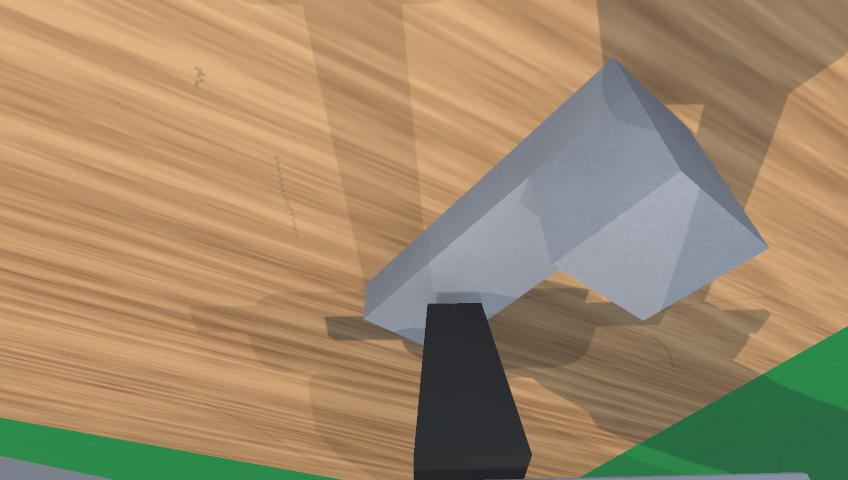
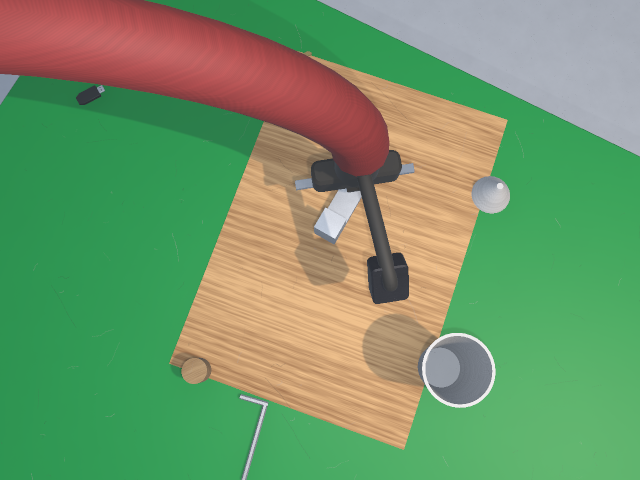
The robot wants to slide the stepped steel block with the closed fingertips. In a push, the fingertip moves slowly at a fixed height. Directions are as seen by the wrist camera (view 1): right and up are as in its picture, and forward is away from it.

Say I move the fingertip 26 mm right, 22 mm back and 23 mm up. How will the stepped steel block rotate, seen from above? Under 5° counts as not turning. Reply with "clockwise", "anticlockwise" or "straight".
straight

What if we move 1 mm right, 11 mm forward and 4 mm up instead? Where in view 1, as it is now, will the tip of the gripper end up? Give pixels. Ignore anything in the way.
(455, 294)
